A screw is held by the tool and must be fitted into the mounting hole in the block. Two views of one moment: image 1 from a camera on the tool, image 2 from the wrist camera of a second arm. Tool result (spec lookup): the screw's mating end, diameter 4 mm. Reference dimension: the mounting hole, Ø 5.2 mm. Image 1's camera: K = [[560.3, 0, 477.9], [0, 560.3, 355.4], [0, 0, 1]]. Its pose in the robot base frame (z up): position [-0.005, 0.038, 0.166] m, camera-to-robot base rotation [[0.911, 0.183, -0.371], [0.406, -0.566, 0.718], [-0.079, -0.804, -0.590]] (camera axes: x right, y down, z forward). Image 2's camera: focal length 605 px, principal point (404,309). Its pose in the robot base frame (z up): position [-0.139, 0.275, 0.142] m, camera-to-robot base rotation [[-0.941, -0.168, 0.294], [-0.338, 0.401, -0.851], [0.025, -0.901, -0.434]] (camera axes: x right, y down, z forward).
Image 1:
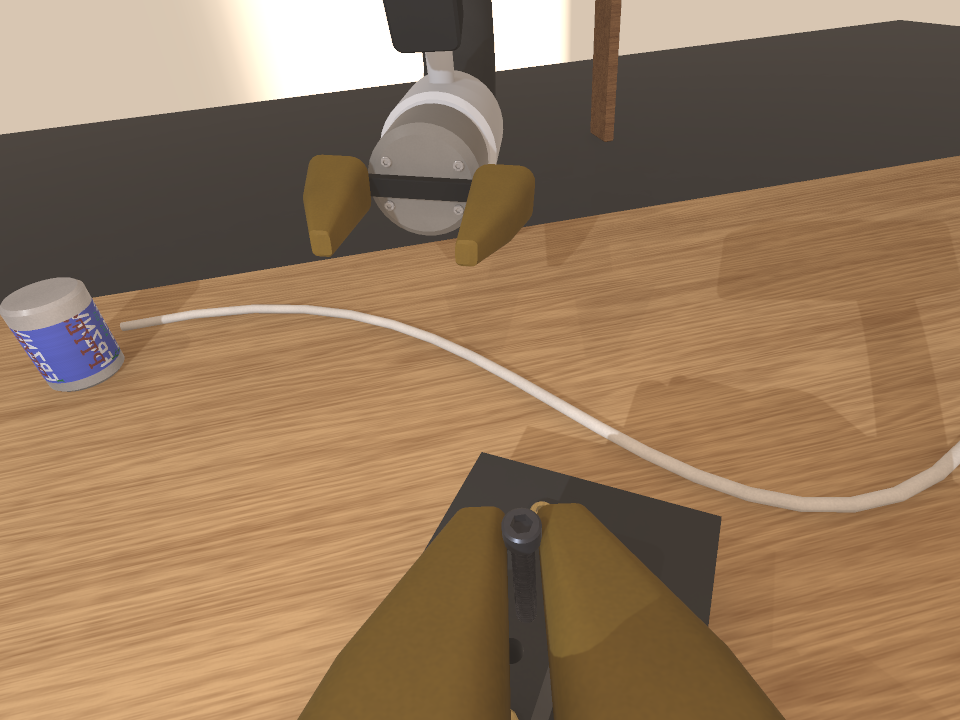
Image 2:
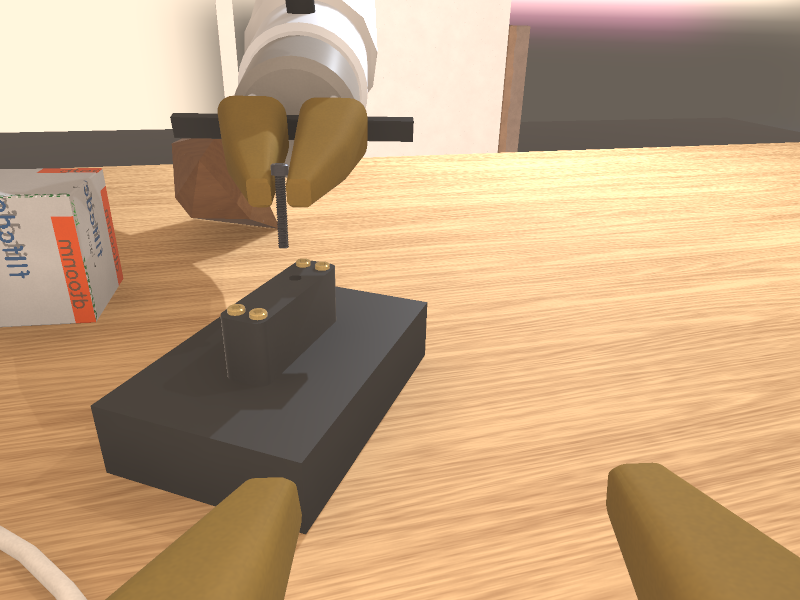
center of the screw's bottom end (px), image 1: (526,613)
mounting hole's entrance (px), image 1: (510,650)
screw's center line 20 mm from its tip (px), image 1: (523,558)
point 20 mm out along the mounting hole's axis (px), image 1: (505,595)
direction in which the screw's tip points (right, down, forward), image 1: [0.08, 0.75, 0.66]
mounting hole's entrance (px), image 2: (295,277)
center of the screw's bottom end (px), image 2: (283,247)
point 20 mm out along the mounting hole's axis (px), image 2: (292,227)
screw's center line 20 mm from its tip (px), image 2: (280,193)
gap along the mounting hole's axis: 12.6 mm
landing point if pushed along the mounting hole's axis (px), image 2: (285,278)
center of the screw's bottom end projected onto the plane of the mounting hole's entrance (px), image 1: (528,646)
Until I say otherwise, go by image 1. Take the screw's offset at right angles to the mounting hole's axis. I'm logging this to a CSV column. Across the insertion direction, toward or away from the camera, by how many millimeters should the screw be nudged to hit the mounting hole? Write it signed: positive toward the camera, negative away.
0.6
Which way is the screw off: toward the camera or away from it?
Away from the camera, 0.6 mm.
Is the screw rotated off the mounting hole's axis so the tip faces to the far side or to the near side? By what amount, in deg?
far side, 5 degrees
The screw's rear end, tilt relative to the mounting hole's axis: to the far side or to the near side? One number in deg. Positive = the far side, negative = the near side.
-5
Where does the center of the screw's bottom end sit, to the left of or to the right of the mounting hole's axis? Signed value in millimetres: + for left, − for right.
-3.5
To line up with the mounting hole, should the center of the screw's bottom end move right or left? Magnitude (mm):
left, 3.5 mm
